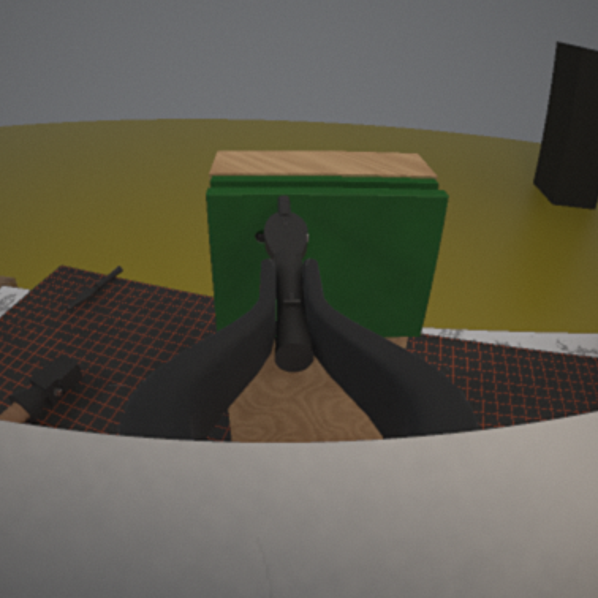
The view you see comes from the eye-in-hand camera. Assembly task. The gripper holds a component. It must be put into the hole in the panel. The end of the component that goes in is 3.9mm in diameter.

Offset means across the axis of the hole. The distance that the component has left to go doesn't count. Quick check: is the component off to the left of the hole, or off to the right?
It's off to the right.
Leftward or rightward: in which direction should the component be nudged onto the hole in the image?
Leftward
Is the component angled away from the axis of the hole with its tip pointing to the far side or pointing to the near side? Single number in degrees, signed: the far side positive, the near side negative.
1
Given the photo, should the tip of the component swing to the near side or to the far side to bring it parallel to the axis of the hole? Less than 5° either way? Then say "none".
none
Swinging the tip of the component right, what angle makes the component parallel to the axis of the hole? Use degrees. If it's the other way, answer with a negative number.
1
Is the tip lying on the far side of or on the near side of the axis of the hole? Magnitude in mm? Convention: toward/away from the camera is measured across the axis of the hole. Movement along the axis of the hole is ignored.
13.8 mm to the near side
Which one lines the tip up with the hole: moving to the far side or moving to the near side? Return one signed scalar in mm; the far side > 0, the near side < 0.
13.8
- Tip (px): (283, 200)
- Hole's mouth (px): (262, 236)
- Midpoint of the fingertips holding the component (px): (289, 274)
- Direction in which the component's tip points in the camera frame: [-0.01, -0.48, 0.88]
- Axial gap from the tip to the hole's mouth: 2.3 mm
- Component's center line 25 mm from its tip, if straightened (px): (285, 239)
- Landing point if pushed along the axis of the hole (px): (283, 197)
